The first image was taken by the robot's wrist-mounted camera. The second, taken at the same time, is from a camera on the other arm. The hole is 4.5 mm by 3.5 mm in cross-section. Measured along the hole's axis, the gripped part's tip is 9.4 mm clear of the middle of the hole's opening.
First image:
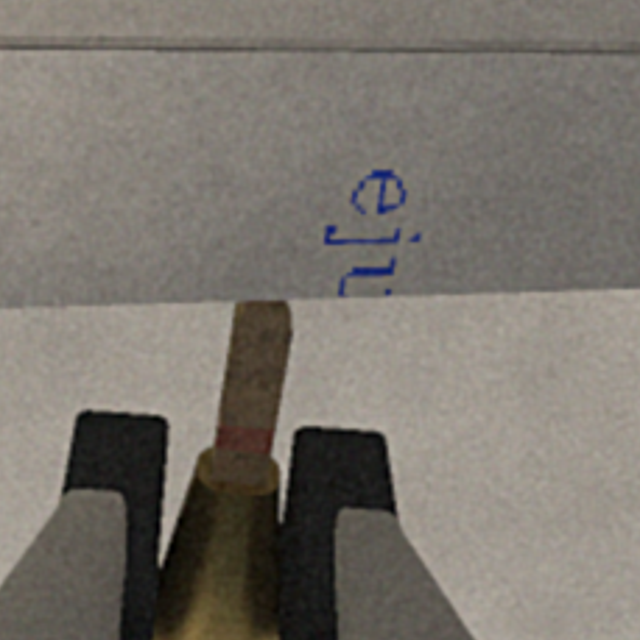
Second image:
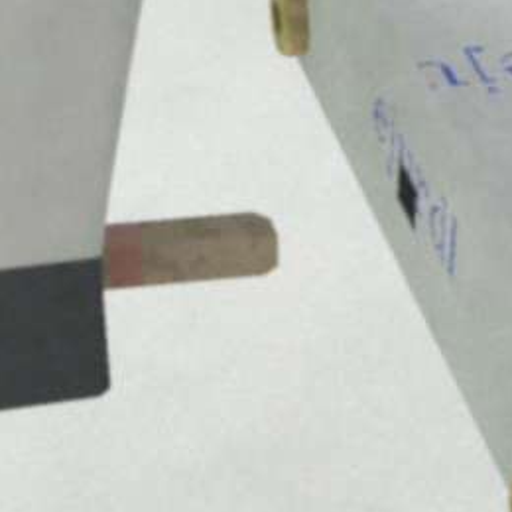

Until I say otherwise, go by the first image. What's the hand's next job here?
Swing the gripped part's tail end 3° right, pivoting on its leading end. Roll it 11° clockwise, as seen from its tail end. Shift the gripped part 0.0012 m right and 0.0028 m closer to the camera. Then guide it straight in.
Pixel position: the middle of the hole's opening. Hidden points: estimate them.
(294, 211)
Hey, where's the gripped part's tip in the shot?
(265, 305)
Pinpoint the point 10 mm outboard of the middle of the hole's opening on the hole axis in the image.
(279, 336)
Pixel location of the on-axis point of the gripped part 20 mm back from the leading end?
(229, 523)
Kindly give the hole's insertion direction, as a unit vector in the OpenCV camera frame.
[0.08, -0.90, -0.42]
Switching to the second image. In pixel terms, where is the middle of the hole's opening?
(406, 194)
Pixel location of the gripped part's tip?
(274, 241)
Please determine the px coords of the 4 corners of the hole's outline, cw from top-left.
(399, 156), (417, 191), (414, 232), (396, 197)
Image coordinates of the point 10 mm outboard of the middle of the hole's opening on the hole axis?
(268, 211)
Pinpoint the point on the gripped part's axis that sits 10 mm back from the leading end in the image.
(132, 254)
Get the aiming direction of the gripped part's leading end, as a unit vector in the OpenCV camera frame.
[0.97, -0.10, 0.21]
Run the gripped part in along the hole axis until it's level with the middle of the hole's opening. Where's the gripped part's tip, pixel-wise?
(403, 225)
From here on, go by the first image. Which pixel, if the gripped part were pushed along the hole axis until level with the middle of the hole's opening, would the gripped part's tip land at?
(278, 190)
